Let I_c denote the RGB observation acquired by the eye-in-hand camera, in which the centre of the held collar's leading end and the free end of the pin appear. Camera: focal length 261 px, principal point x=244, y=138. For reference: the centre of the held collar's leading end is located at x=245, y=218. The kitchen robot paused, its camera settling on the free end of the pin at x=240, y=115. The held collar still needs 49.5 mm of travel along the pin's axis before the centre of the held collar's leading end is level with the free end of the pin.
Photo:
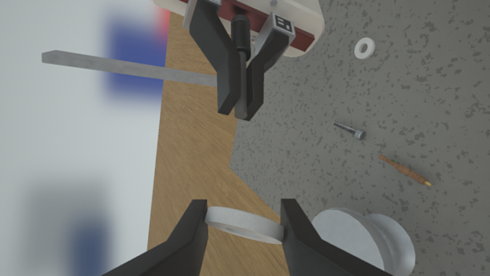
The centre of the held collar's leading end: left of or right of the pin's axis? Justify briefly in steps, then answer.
Leading end at x=245, y=218, pin at x=240, y=115
Gap along the axis ≈ 49.5 mm
Pushed straight on, it lands at x=244, y=115
Its miss has a component of 4.0 px right
Scale that way ≈ 2.08 px/mm
Offset = 4.0 / 2.08 = 1.9 mm
So: right
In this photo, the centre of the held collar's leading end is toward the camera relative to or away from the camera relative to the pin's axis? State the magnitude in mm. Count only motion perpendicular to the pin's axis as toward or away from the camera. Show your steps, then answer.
Leading end at x=245, y=218, pin at x=240, y=115
Gap along the axis ≈ 49.5 mm
Pushed straight on, it lands at x=244, y=115
Its miss has a component of 0.3 px away from the camera
Scale that way ≈ 1.3 px/mm
Offset = 0.3 / 1.3 = 0.2 mm
So: away, 0.2 mm
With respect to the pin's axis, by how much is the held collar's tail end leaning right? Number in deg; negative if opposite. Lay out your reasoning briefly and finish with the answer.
Leading end at x=245, y=218
10 mm back along its center line: x=239, y=246
If it were straight, that would be at x=246, y=247
The difference has a component of 7.2 px left
At about 2.79 px/mm, that's 7.2 / 2.79 = 2.6 mm
Its tail end leans asin(2.6 / 10) = 15° that way, so its leading end points right
So: -15
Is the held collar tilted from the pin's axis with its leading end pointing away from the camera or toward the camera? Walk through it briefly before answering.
If it were straight, the held collar would be seen about 74° from end-on
It's seen about 81° from end-on
Its tail end leans 81 - 74 = 7° away from the camera, so its leading end points toward the camera
So: toward
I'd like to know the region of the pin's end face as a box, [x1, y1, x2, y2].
[234, 111, 247, 119]
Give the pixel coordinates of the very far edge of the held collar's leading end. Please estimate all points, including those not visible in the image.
x=246, y=224
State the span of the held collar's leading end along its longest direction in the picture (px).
79 px
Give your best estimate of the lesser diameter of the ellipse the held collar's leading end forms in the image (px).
12 px
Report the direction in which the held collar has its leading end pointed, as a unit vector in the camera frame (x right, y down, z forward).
[0.25, -0.87, 0.42]
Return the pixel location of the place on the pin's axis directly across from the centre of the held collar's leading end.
x=240, y=218
